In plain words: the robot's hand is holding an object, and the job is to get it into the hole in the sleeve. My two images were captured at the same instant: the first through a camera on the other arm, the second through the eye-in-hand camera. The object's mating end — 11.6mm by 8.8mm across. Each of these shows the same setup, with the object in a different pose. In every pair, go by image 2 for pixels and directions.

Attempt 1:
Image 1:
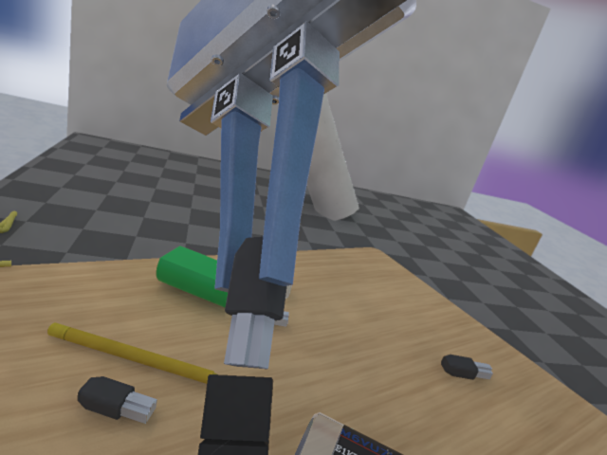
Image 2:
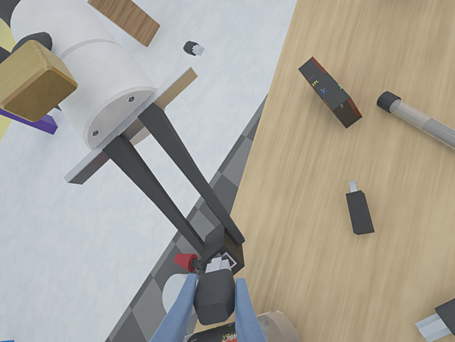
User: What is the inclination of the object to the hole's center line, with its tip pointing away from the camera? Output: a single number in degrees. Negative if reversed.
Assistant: -2
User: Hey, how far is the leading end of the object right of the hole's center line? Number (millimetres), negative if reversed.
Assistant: -1.5
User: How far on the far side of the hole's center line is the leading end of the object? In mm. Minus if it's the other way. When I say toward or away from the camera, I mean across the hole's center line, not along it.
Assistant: -0.6
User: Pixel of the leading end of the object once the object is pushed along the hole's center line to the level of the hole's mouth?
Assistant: (219, 264)
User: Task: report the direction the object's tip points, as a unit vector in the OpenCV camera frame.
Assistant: [0.05, -0.17, 0.98]
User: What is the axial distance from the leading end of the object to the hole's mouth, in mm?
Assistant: 2.9 mm

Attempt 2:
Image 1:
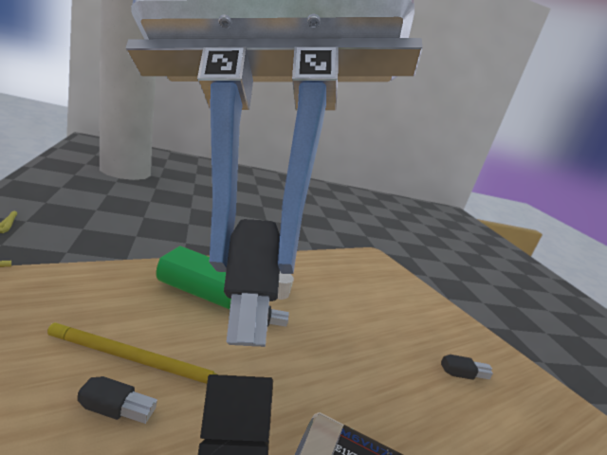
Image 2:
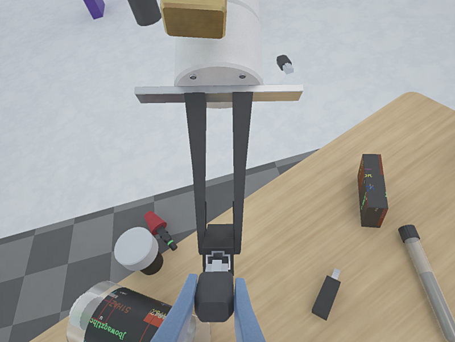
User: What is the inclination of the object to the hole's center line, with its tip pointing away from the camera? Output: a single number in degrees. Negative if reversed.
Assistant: 0
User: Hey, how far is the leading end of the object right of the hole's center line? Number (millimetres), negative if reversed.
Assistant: 0.0
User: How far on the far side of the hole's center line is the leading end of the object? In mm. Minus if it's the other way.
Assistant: 0.0
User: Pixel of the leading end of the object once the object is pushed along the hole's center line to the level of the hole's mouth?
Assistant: (218, 262)
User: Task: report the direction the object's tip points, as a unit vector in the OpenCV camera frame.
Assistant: [0.01, -0.11, 0.99]
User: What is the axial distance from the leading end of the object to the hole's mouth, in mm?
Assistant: 9.3 mm
